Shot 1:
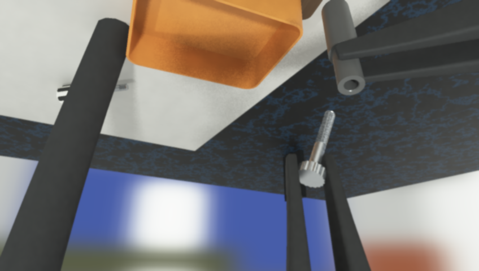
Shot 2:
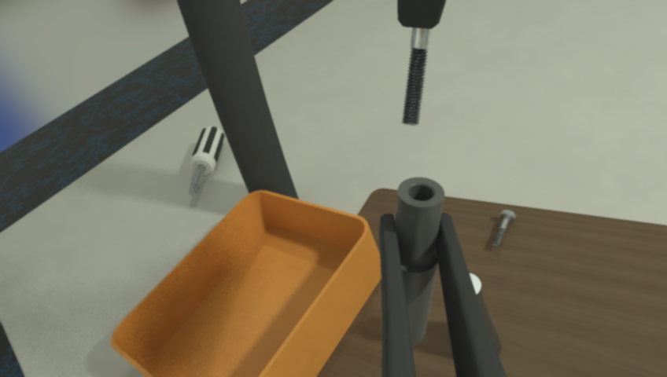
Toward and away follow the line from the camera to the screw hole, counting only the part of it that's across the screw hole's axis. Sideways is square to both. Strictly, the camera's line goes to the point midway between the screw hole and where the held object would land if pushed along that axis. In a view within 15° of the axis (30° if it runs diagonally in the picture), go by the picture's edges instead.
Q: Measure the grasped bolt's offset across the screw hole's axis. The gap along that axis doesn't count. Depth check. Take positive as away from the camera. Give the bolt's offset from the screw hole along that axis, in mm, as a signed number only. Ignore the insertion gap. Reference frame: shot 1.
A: +0.8

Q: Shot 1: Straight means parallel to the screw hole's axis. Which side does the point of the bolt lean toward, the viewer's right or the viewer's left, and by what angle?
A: The viewer's right, 17°

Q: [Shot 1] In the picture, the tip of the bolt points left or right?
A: right

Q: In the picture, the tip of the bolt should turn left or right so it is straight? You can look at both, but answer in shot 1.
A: left

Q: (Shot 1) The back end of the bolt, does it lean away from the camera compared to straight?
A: No

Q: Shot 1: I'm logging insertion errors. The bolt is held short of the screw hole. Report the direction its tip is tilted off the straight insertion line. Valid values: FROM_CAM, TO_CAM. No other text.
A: FROM_CAM

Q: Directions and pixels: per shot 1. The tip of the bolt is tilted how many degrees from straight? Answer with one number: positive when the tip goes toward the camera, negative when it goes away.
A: -7°

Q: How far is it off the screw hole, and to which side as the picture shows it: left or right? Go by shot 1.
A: 9.5 mm to the left
